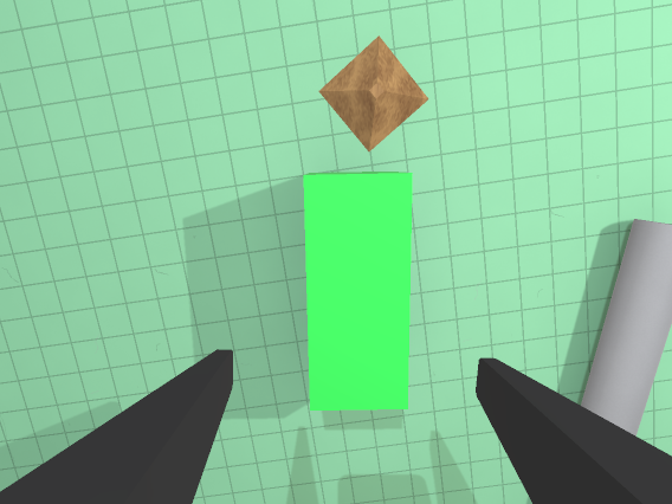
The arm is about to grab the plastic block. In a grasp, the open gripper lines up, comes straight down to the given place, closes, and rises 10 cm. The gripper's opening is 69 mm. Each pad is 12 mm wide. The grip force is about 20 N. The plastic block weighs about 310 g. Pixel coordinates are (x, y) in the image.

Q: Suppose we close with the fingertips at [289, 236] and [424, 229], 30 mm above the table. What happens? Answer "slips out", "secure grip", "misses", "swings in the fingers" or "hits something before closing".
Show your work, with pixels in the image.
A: Way in: clear.
The fingers overlap it by 38 mm from their tips.
Width at the pads: 46 mm
Once gripped, the pads press on it head-on.
Weight: about 310 g
Center of mass: [354, 280], 24 mm horizontally from the middle of where it's gripped
The pads can hold that.
Answer: secure grip
